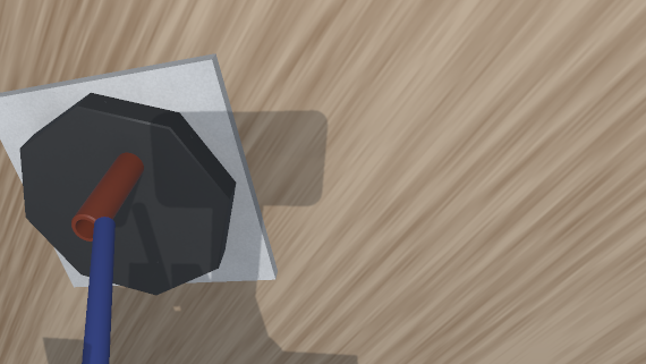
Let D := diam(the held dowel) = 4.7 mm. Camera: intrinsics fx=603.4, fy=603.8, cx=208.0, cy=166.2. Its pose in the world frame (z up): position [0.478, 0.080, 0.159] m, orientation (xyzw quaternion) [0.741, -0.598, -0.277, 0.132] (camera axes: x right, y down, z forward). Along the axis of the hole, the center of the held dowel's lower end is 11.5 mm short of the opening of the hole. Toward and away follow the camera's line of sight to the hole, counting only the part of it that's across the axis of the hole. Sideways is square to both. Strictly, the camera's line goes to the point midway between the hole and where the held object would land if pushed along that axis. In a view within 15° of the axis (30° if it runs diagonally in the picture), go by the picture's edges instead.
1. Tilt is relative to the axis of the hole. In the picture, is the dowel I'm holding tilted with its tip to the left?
Yes

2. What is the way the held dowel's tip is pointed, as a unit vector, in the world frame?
[-0.02, 0.35, -0.94]

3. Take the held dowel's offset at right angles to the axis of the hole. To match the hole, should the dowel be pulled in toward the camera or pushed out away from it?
Pushed out

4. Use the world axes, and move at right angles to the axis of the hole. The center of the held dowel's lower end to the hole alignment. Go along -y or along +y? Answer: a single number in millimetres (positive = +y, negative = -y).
+9.3

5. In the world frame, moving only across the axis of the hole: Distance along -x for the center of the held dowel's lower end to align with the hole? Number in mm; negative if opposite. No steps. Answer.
+14.4

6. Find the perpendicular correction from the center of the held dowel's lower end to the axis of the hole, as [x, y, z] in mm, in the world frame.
[-14.4, 9.3, 0.0]

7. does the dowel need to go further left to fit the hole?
yes
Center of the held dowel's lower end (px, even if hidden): (104, 223)
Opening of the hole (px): (86, 229)
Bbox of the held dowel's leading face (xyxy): [97, 217, 112, 228]
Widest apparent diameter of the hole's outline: 24 px
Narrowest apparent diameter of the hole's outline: 17 px
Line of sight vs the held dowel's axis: 40.0°
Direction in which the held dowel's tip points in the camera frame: [-0.10, -0.57, 0.82]
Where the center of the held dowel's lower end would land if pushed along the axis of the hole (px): (123, 194)
